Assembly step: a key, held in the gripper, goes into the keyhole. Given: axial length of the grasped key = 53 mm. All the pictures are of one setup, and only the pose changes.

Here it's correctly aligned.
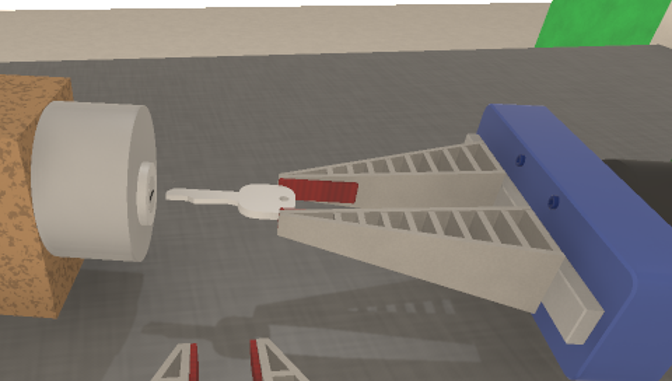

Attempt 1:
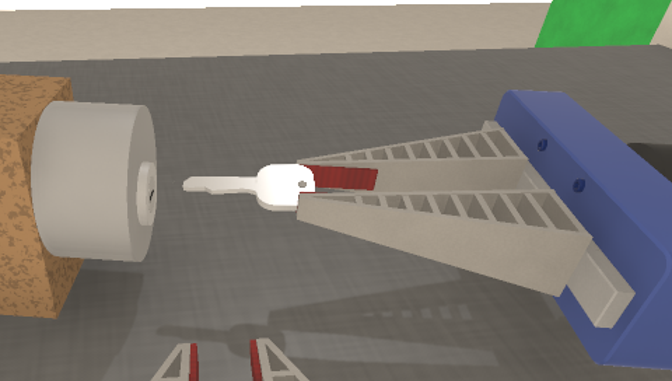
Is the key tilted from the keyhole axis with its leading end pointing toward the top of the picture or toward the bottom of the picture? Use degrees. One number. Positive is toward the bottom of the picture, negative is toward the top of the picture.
3
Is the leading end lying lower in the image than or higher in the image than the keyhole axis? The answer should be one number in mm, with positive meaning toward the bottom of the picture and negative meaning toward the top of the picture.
-4.1
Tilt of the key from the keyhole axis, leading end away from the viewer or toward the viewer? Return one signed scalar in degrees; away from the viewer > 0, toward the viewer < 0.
2
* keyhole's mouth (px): x=151, y=194

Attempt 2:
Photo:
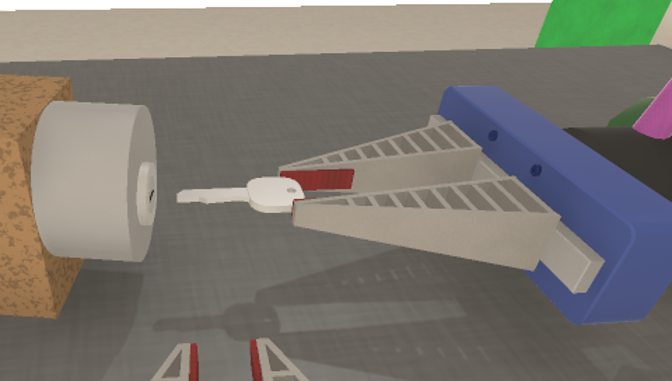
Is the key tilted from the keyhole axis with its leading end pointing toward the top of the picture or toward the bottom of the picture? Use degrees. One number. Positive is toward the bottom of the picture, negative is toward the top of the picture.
5
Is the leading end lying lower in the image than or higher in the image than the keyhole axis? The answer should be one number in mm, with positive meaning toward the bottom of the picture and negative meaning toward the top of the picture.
0.8
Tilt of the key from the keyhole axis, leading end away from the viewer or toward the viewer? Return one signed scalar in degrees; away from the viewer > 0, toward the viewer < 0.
-10
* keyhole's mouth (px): x=151, y=194

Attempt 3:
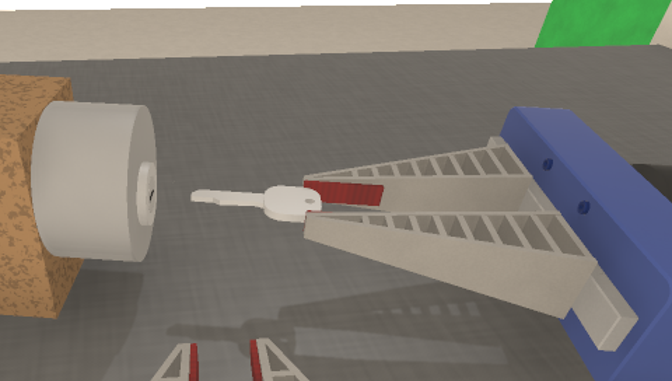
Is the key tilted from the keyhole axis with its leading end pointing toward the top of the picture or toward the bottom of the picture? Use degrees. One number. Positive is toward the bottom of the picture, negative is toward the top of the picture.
0
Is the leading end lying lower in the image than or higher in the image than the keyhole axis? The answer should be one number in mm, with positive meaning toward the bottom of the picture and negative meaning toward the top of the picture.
0.0
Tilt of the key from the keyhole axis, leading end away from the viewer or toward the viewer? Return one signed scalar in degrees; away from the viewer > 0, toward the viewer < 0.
0
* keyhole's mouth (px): x=151, y=194

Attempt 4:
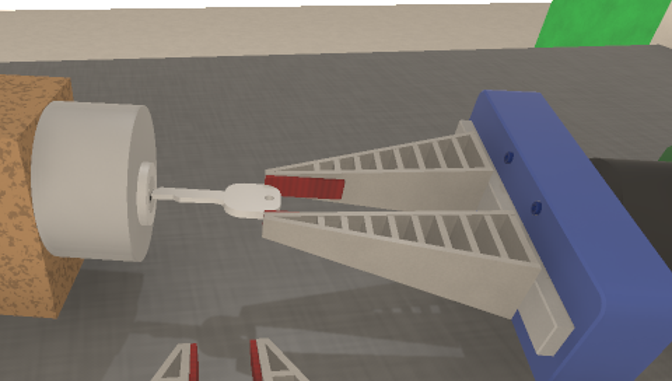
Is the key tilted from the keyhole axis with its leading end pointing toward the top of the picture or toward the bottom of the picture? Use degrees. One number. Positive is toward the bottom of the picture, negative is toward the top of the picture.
0
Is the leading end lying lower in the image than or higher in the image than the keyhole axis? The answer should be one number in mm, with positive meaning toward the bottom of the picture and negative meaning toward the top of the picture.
0.0
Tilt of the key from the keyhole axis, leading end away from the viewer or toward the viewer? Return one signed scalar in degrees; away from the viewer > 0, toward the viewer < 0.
0
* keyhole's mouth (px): x=151, y=194

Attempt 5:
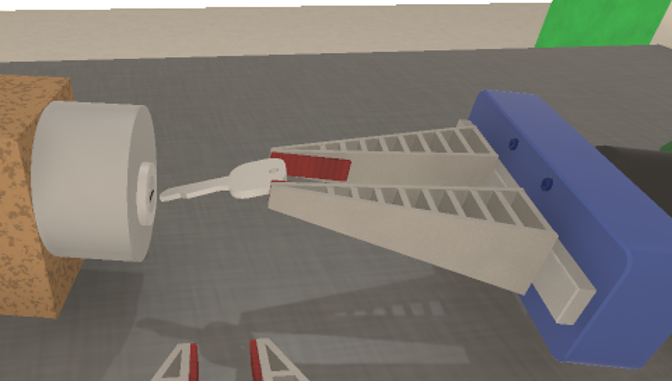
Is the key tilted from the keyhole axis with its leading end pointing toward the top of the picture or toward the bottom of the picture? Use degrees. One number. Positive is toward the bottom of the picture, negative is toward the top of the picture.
14
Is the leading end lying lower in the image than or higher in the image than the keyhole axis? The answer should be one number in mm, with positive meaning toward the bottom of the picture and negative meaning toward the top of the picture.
1.1
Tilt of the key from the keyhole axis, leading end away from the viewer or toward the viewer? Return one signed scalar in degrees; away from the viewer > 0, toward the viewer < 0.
8
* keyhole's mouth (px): x=151, y=194
